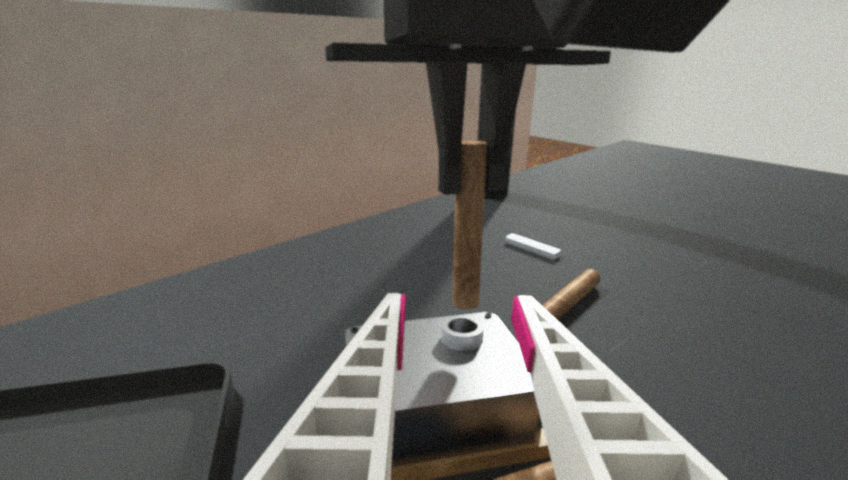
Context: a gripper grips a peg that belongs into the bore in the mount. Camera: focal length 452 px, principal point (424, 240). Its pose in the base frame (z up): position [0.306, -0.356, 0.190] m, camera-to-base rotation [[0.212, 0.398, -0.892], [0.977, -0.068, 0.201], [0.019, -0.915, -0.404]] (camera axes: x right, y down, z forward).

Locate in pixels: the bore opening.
(462, 325)
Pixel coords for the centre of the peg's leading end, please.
(465, 303)
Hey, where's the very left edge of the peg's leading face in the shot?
(452, 302)
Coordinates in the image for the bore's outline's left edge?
(448, 324)
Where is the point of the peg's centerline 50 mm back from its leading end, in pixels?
(468, 216)
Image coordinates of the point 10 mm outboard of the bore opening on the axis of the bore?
(463, 309)
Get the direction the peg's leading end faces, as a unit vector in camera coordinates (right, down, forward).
[0.00, 0.95, 0.32]
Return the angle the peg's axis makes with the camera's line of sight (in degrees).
63 degrees
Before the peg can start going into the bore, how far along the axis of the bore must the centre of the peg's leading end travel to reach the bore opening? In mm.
14.2 mm
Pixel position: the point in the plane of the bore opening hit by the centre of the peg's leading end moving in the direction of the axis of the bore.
(465, 326)
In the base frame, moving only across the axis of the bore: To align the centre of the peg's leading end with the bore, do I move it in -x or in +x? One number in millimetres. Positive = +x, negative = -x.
-1.2
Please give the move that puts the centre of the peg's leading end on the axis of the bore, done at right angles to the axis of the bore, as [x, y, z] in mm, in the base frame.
[-1.2, -0.9, -0.1]
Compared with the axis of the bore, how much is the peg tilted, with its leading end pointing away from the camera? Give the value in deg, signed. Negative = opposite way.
0
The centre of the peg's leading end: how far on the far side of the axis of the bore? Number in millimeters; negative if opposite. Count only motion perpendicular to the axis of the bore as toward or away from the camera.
-0.8
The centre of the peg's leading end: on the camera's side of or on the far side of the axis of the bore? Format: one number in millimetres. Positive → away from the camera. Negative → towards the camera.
-0.8
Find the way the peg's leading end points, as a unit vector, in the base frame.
[0.09, 0.00, -1.00]
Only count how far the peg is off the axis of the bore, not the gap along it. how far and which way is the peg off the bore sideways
1.3 mm right
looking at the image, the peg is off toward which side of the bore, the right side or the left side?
the right side
